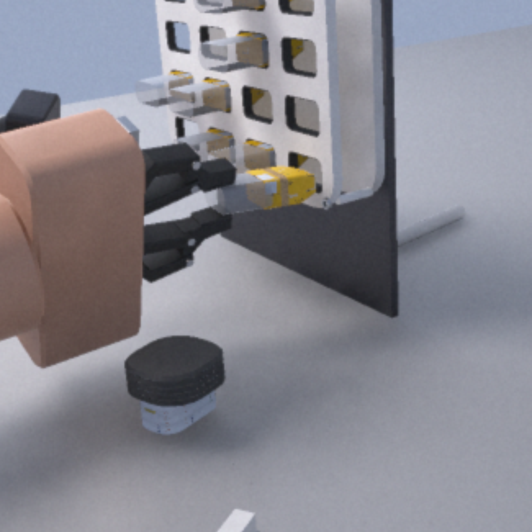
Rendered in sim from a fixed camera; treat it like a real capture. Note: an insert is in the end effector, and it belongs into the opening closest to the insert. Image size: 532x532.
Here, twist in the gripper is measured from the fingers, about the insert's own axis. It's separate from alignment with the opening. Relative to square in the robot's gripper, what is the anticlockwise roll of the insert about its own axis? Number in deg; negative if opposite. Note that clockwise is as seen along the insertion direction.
22
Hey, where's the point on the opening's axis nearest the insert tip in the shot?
[300, 173]
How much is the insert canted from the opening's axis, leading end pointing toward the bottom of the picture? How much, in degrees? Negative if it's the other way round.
5
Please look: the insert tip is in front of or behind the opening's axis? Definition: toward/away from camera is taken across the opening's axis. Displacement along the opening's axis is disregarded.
in front
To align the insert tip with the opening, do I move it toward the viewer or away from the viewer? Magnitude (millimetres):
away, 6.6 mm
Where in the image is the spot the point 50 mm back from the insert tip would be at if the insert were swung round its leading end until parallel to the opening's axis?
[233, 201]
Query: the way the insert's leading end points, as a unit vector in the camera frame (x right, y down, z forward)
[0.96, -0.18, 0.23]
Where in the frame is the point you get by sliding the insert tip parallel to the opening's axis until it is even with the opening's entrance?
[313, 180]
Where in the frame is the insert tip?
[309, 181]
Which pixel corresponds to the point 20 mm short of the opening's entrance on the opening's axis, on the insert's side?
[275, 179]
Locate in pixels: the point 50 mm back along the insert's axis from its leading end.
[226, 195]
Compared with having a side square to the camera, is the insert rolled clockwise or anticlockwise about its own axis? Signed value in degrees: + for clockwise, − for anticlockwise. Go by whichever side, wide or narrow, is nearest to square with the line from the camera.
16
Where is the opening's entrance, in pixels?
[304, 172]
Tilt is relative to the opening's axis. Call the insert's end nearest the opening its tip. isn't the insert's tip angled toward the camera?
yes
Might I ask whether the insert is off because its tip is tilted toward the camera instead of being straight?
Yes
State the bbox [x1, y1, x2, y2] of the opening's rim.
[288, 151, 322, 193]
